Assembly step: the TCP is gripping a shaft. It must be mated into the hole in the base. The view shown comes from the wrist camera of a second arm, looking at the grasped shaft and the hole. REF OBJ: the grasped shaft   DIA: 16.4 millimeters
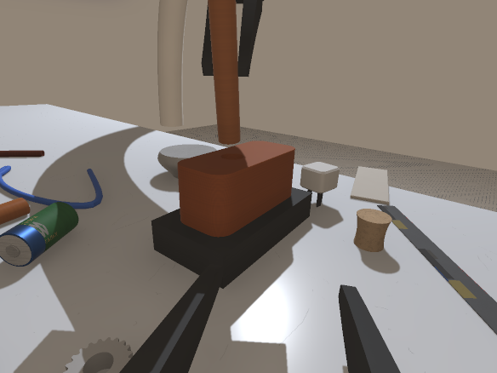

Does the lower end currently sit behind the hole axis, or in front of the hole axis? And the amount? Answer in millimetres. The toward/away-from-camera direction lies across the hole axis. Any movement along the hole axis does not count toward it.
Hard to tell from this view: probably between 9.0 mm in front and 3.0 mm behind. I'd look again from closer, or from another side.

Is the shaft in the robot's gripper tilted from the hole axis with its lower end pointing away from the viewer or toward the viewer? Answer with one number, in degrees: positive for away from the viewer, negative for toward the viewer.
10.2

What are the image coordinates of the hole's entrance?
(232, 156)

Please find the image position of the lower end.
(229, 140)

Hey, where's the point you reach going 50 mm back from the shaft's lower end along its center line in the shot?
(225, 68)

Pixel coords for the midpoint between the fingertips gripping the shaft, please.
(225, 71)

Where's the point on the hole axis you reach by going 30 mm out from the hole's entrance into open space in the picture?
(232, 116)

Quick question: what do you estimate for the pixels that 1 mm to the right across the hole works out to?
1.3

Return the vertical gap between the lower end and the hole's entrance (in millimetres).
12.5 mm

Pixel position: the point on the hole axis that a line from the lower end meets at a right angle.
(232, 140)

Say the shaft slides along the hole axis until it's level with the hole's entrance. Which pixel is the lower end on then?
(229, 156)
